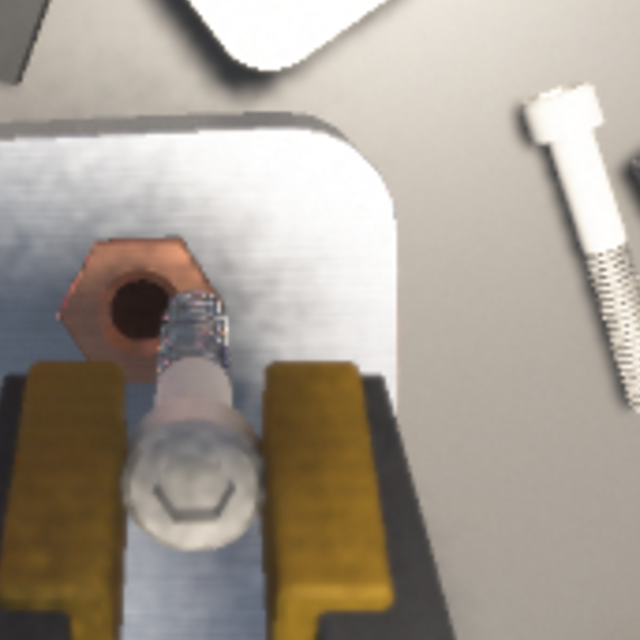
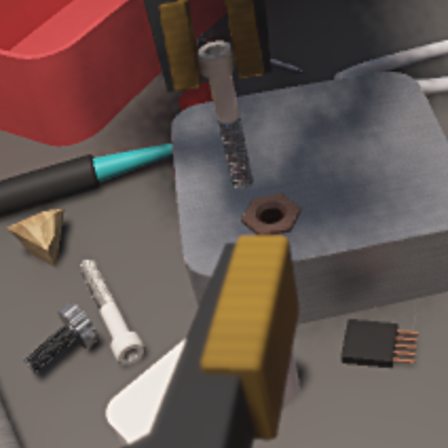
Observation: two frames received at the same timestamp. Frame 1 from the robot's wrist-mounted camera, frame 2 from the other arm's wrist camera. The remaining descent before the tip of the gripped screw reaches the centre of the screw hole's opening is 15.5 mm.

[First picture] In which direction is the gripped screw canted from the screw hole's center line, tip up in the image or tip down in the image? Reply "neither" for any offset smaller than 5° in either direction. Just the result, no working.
neither
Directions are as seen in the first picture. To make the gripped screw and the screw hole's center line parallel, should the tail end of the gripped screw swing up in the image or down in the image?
up
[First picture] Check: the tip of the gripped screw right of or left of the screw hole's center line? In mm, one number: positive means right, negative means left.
6.2
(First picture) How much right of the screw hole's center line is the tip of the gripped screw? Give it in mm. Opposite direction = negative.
6.2
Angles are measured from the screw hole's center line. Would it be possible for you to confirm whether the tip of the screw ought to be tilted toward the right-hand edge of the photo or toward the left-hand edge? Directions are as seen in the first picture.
It ought to be tilted toward the right-hand edge.
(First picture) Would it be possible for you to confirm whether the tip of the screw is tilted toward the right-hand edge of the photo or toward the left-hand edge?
It is tilted toward the left-hand edge.
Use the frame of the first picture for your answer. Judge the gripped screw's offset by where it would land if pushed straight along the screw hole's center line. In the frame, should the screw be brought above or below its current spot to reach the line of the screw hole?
Below
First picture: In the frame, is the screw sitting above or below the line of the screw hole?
Above
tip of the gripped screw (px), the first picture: [194, 319]
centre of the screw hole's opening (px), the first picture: [140, 313]
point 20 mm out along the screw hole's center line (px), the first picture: [123, 357]
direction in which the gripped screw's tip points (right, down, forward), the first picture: [0.00, -0.29, 0.96]
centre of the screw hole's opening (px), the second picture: [270, 212]
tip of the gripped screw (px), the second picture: [243, 182]
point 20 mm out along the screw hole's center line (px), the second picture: [262, 159]
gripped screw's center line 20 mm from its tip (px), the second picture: [229, 122]
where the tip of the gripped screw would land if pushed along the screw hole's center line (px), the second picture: [250, 222]
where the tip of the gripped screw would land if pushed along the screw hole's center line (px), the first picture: [199, 288]
